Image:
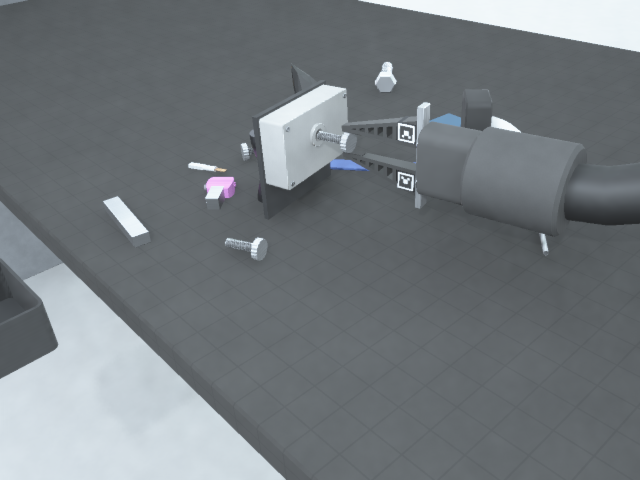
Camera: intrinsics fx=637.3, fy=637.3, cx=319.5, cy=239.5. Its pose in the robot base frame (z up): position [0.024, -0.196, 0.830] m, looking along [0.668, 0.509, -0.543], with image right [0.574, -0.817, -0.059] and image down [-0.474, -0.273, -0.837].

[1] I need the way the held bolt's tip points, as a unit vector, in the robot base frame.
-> [0.00, 1.00, 0.00]

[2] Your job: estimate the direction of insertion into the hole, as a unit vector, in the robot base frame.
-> [0.00, 1.00, 0.00]

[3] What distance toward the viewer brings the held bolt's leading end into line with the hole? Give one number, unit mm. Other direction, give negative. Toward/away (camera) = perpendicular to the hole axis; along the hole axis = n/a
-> 0.0

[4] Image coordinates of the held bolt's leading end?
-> (319, 135)

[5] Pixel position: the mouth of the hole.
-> (319, 135)

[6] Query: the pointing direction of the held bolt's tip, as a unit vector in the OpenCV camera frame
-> [-0.82, -0.27, 0.51]

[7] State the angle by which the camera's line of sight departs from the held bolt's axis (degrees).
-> 57

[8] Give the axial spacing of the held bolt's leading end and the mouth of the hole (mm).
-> 0.1

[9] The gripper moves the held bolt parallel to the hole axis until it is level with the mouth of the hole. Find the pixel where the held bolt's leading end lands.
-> (319, 135)

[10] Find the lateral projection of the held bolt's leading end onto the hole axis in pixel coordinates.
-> (319, 135)

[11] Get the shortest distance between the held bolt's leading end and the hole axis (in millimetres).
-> 0.0
